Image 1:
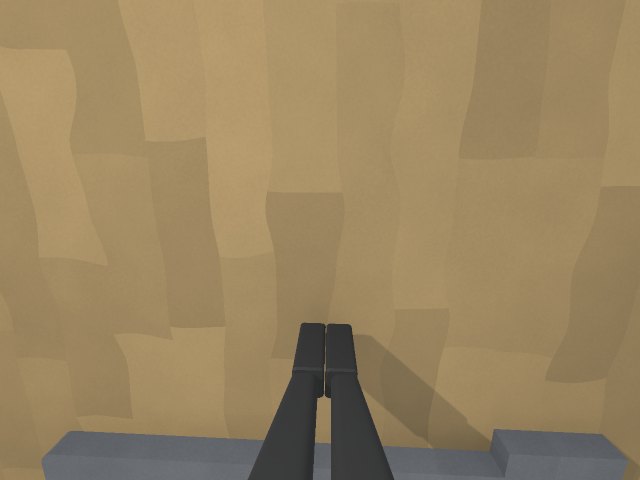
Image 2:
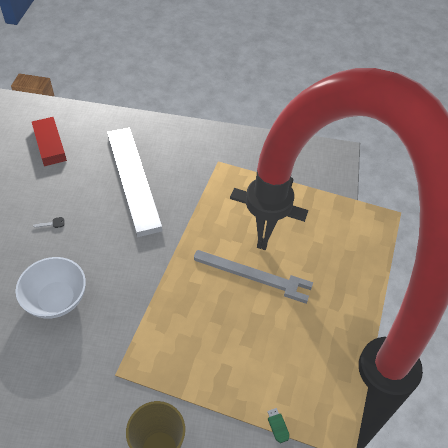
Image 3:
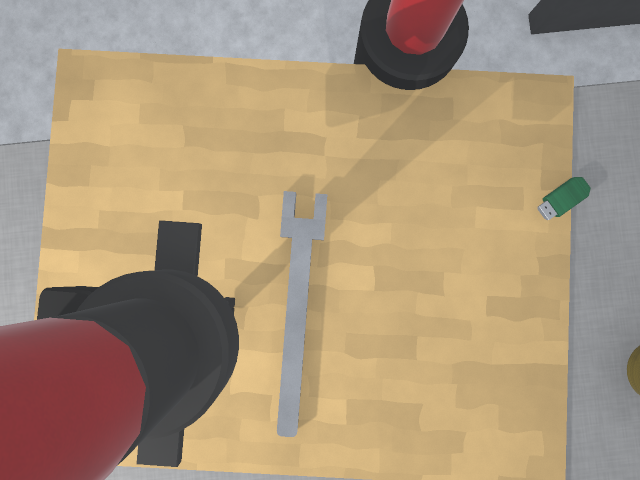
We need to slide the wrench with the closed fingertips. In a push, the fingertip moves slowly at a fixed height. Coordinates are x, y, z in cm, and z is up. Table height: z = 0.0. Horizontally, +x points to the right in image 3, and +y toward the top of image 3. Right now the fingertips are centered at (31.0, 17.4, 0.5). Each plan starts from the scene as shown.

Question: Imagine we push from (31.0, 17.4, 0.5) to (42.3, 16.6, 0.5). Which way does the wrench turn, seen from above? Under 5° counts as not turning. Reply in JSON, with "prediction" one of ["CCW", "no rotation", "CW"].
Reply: {"prediction": "CCW"}

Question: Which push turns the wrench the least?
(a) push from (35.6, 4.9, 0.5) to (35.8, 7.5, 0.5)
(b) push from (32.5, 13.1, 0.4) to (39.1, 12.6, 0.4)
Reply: (a)

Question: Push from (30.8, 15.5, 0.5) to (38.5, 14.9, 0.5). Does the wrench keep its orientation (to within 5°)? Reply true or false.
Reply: false

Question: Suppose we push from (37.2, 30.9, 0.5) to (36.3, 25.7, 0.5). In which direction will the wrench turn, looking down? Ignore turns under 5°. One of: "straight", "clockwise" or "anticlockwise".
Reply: straight

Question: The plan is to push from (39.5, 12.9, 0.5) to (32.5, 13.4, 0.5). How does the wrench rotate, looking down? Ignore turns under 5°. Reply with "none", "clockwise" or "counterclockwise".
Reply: clockwise

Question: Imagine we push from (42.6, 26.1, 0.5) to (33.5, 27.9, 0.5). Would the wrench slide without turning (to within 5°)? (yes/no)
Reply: no

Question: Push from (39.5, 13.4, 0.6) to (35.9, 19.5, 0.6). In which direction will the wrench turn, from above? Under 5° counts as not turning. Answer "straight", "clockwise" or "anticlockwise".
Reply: straight

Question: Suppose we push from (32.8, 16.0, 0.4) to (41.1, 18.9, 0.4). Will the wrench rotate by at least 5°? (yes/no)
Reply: yes

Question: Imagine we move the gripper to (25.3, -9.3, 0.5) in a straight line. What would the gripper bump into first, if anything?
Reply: The solid steel bar

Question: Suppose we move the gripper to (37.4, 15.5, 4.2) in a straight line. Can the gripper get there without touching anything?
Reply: Yes.

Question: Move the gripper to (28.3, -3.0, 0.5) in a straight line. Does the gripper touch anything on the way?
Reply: Yes.
